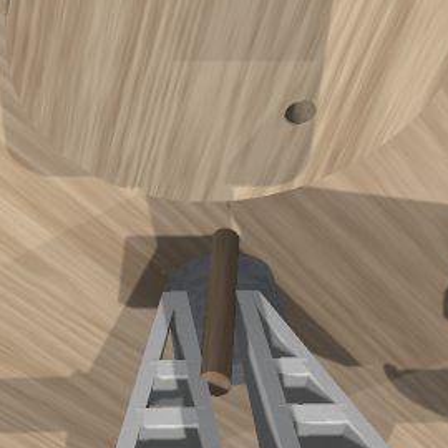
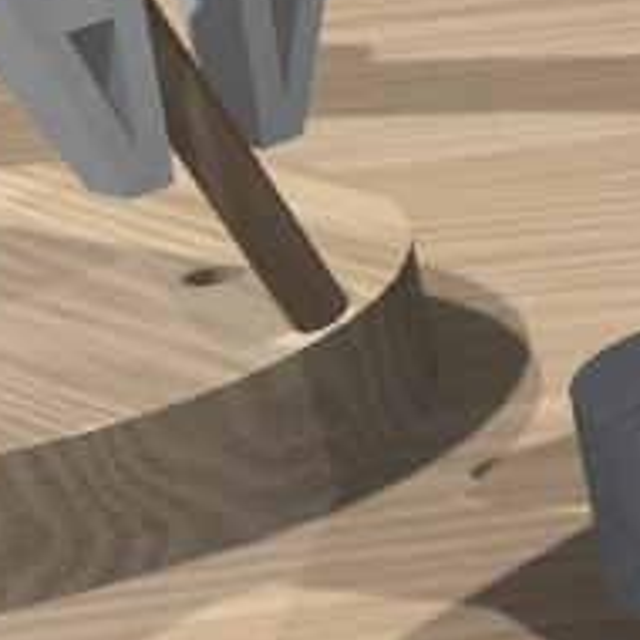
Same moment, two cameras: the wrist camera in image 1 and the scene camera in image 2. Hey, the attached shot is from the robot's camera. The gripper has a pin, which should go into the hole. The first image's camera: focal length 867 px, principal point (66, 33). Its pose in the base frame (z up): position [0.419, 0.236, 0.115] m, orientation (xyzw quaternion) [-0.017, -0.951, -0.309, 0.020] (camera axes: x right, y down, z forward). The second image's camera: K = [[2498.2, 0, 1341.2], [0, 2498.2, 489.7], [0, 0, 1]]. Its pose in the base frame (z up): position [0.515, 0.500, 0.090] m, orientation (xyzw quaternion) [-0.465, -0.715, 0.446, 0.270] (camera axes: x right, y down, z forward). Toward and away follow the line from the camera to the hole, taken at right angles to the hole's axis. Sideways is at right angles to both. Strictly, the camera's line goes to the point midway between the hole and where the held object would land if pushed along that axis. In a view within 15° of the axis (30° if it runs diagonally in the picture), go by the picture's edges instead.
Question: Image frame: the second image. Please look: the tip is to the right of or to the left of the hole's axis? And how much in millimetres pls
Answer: Right, 7.1 mm
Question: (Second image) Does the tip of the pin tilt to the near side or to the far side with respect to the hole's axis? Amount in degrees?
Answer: Far side, 1 deg
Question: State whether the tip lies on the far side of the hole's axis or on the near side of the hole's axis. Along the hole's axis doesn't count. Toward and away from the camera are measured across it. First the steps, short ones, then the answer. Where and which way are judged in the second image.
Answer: The second image: tip at (323, 318), hole at (214, 273)
The first image: tip at (226, 237), hole at (301, 113)
Let g be the gap along the axis, d the offset away from the second image's camera, and s the offset to the right in the second image
s ≈ 7.1 mm
In the second image it looks -4.8 mm out along the axis: 0.94 g + 0.33 d - 0.01 s = -4.8
In the first image it looks -19.5 mm across the axis (right is positive): 0.89 d + 0.45 s = -19.5
Solving: g = 3.9 mm, d = -25.5 mm
Answer: Near side
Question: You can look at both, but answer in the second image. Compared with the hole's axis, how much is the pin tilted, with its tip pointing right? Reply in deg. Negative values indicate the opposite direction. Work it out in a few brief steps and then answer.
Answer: Tip at (323, 318)
20 mm back along its center line: (176, 93)
If it were straight, that would be at (264, 65)
The difference has a component of 92.7 px left
At about 14.92 px/mm, that's 92.7 / 14.92 = 6.2 mm
Its rear end leans asin(6.2 / 20) = 18° that way, so its tip points right
Answer: 18
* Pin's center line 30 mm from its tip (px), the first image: (215, 371)
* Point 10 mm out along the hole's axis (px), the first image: (318, 157)
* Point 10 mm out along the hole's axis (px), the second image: (185, 161)
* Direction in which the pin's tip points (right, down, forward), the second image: [0.30, 0.77, 0.57]
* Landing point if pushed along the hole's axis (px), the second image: (333, 365)
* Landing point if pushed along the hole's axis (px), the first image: (221, 220)
